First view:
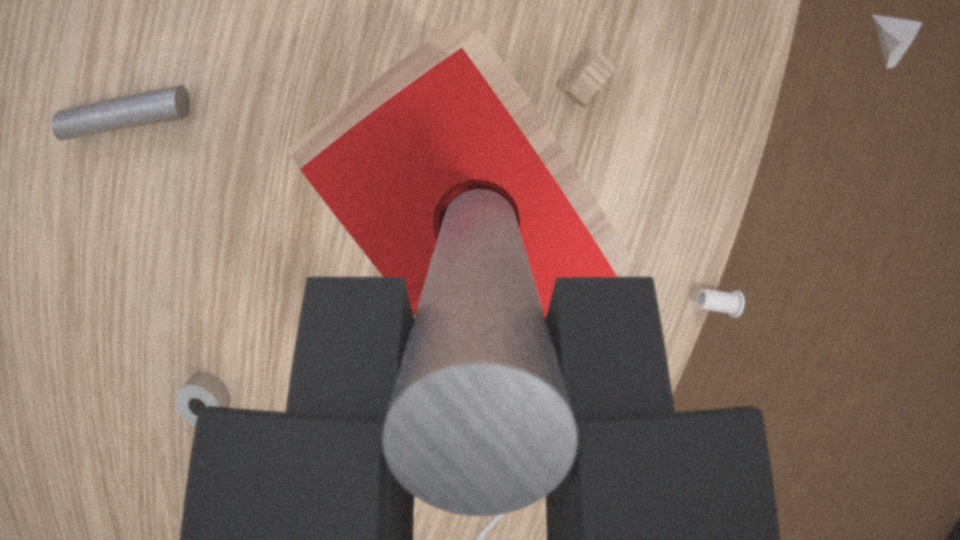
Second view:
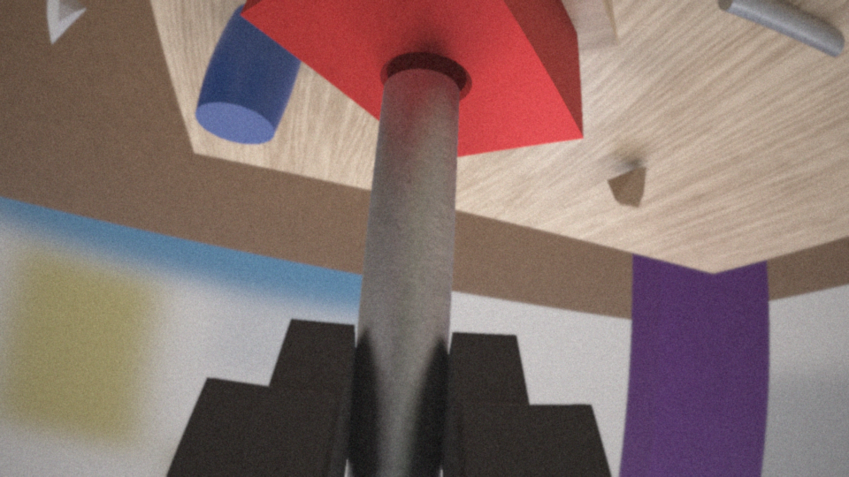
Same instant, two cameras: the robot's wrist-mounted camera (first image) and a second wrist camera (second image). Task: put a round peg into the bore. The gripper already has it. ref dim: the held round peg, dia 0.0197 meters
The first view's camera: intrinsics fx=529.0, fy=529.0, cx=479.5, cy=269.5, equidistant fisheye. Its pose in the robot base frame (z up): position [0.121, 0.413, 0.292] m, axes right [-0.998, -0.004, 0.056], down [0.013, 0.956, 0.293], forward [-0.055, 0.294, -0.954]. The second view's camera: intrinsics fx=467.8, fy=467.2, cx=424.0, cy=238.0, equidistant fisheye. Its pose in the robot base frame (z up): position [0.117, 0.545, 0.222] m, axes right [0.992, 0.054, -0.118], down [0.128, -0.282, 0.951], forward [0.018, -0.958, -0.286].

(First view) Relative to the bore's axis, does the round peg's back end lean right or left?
left
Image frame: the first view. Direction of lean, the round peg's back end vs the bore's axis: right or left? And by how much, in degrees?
left, 3.2 degrees
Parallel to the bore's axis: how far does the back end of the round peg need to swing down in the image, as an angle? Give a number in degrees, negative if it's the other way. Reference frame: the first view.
-1.1
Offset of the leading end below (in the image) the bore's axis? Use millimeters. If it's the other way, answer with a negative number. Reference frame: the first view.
-0.2
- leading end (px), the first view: [479, 225]
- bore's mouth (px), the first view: [476, 222]
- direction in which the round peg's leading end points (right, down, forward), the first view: [0.00, -0.31, 0.95]
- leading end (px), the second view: [421, 92]
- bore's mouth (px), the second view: [425, 81]
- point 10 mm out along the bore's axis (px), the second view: [421, 112]
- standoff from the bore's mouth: 3.6 mm
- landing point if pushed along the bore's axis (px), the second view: [423, 81]
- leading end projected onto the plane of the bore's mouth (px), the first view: [479, 222]
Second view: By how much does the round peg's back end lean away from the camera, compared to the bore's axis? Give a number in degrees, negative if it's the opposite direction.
-1.2
